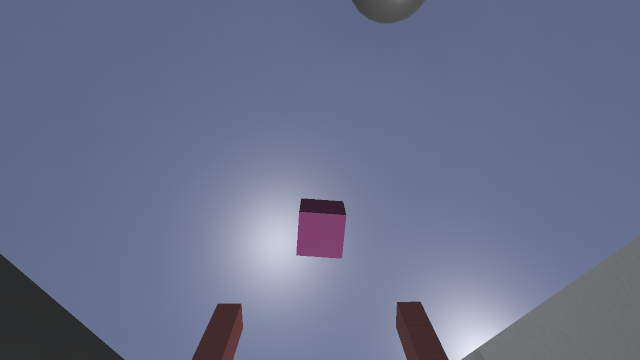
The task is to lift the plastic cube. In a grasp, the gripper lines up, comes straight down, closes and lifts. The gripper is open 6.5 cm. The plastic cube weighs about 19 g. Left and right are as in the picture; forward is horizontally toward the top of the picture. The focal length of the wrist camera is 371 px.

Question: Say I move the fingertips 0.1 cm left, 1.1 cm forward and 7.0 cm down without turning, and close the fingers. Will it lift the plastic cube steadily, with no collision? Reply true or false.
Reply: true

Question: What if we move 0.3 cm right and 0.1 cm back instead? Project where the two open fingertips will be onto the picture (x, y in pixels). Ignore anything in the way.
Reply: [251, 315] and [403, 314]

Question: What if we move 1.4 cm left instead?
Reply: [210, 313] and [362, 311]
